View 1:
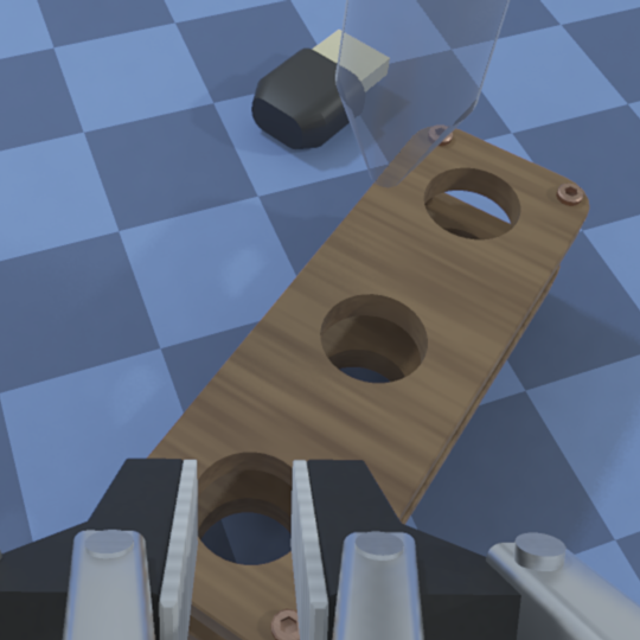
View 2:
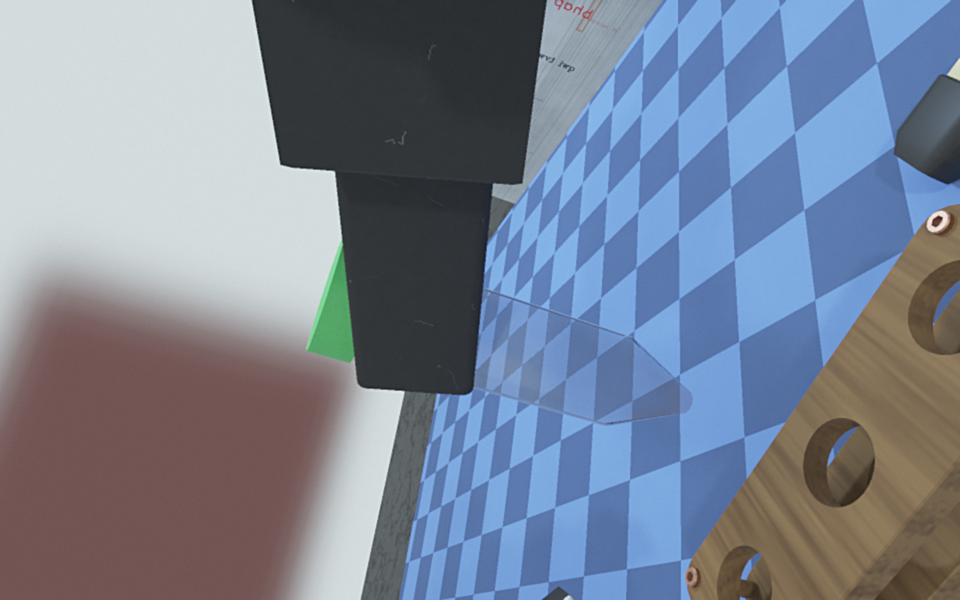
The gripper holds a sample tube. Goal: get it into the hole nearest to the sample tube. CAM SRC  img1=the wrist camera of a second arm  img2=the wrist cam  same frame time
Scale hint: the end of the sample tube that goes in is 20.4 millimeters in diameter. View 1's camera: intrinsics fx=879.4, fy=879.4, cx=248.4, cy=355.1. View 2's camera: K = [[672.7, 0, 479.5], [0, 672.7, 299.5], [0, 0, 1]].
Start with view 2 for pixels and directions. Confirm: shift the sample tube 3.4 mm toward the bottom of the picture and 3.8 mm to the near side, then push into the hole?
Yes. It's already straight, so go ahead.
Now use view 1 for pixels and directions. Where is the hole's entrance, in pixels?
(373, 337)
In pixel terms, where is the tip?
(386, 175)
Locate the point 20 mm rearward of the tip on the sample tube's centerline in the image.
(409, 72)
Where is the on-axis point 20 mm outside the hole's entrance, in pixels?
(389, 273)
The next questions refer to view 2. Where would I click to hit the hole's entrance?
(836, 461)
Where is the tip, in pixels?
(685, 402)
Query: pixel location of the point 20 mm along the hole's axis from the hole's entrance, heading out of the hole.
(766, 441)
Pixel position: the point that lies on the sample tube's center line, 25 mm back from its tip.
(588, 371)
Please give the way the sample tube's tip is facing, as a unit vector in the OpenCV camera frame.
[0.92, 0.30, 0.25]
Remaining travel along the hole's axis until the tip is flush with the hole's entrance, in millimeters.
40.1 mm
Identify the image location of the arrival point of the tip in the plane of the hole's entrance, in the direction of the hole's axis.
(828, 444)
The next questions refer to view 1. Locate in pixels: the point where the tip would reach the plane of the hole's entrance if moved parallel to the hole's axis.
(355, 321)
